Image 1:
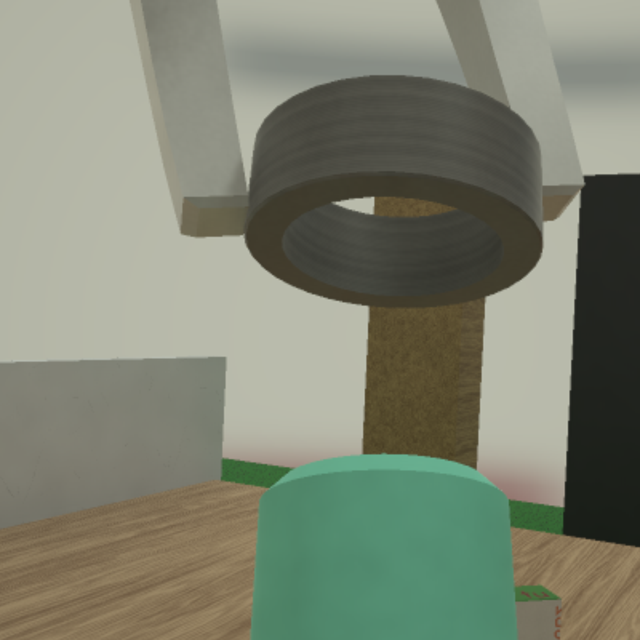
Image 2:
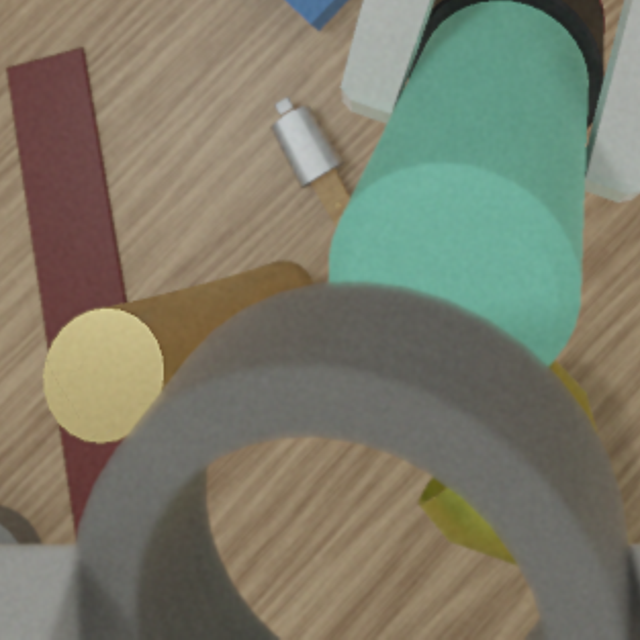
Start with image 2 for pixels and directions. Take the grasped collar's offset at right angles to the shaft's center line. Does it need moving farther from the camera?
No.
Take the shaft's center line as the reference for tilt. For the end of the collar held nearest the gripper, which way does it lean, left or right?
left
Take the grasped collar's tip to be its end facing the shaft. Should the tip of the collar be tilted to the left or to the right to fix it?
The tip should be tilted to the left.
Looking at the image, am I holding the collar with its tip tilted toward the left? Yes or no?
No
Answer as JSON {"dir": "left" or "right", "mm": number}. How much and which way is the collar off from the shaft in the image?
{"dir": "left", "mm": 1.0}
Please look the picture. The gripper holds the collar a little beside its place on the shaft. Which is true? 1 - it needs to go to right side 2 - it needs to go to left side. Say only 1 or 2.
1
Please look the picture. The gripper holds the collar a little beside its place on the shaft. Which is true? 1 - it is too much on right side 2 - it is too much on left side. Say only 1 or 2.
2
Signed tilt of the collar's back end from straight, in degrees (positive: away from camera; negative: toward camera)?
-6°
